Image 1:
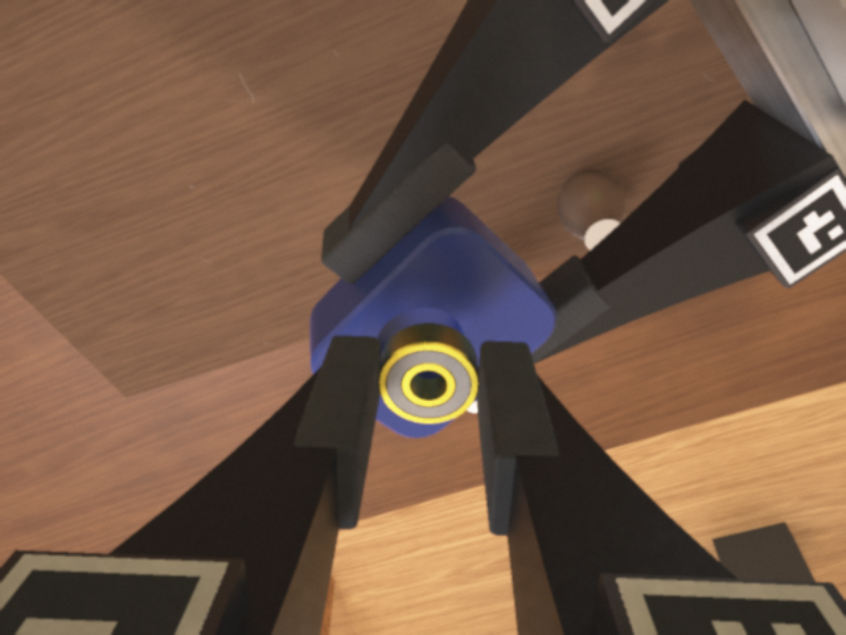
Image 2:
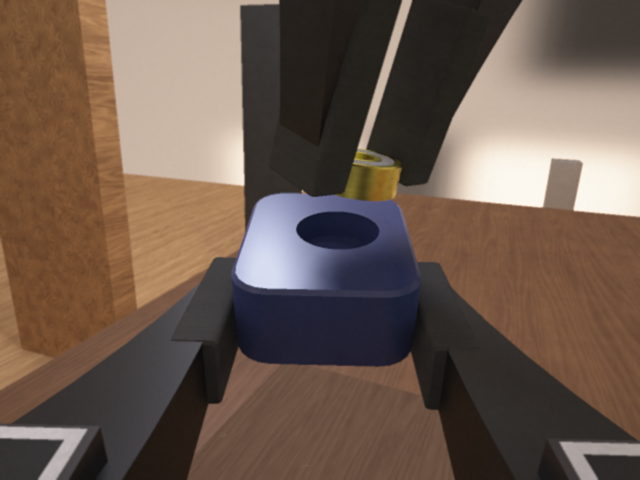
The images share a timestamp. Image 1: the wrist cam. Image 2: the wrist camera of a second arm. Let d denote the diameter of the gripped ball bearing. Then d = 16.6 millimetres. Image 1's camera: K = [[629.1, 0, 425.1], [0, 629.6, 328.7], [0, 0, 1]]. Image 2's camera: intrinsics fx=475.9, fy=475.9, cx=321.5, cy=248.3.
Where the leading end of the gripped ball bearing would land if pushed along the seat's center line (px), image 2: (349, 234)
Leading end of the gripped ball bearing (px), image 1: (429, 364)
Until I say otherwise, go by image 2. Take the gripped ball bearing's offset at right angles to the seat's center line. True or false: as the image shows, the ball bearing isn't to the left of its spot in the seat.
True
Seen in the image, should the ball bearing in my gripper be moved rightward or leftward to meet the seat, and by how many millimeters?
Leftward, 2.5 mm
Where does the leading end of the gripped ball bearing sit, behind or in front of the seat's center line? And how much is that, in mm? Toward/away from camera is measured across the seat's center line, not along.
In front, 2.3 mm
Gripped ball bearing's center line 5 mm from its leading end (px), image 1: (428, 381)
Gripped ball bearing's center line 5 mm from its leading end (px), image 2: (357, 161)
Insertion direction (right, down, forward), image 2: [-0.02, 0.87, 0.49]
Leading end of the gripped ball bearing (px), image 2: (352, 187)
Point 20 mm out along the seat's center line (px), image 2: (341, 132)
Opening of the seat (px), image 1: (420, 346)
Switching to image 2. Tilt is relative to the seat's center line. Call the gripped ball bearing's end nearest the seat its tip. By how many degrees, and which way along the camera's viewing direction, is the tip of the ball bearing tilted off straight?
7° toward the camera
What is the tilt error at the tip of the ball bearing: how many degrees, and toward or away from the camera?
7° toward the camera
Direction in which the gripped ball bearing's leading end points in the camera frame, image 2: [-0.16, 0.91, 0.38]
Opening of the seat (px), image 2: (337, 229)
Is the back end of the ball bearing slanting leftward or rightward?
It slants rightward.
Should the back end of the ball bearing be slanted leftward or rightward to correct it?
It should be slanted leftward.
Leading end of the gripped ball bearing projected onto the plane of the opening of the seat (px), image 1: (420, 331)
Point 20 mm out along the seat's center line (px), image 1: (439, 416)
